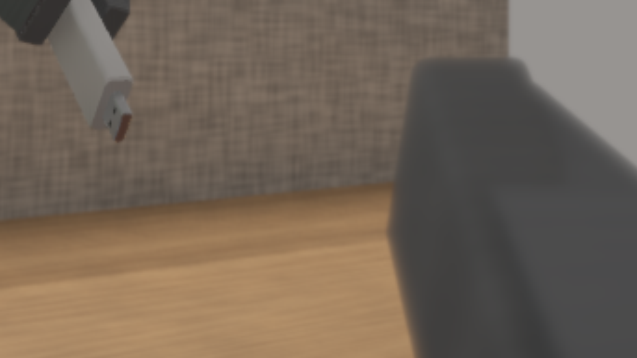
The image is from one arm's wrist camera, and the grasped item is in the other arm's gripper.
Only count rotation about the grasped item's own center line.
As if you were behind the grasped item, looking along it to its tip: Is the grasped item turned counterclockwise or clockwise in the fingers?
clockwise

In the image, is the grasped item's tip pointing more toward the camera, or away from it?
toward

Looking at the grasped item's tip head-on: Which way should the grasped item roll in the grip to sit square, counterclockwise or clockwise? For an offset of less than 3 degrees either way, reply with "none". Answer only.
clockwise

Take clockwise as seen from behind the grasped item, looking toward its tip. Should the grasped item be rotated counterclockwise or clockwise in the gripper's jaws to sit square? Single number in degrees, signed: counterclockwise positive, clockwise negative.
15.5

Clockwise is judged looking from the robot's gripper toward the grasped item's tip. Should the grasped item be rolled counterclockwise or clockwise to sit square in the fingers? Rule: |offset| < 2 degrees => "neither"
counterclockwise
